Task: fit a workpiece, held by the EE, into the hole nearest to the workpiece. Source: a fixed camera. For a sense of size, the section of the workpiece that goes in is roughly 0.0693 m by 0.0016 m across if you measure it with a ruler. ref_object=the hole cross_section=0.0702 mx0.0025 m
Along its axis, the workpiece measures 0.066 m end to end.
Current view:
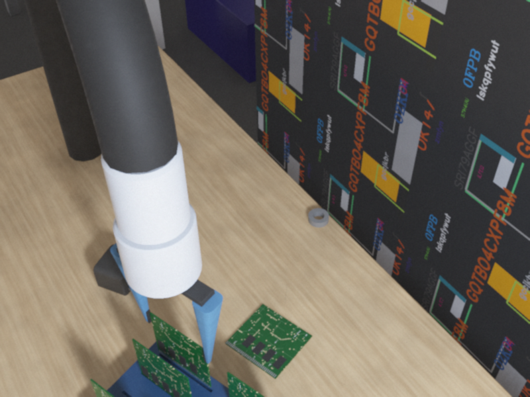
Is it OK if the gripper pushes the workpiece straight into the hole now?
Yes. It's lined up and straight, so guide it straight in.
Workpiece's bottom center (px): (184, 368)
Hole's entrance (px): (185, 371)
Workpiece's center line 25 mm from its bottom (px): (181, 354)
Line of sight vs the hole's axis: 31°
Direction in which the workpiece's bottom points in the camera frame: [0.01, 0.71, 0.70]
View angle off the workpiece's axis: 31°
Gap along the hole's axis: 7 mm
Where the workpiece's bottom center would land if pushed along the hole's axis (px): (185, 371)
